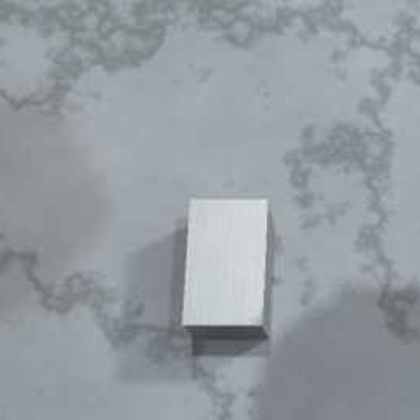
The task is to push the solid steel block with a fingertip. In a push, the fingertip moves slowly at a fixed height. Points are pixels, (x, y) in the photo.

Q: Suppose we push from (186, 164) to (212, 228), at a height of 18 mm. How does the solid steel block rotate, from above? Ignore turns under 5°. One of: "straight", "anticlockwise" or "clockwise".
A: straight

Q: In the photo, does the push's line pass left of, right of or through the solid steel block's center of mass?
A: Through it

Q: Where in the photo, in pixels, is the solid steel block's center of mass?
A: (230, 269)

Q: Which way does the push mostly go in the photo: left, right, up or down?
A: down
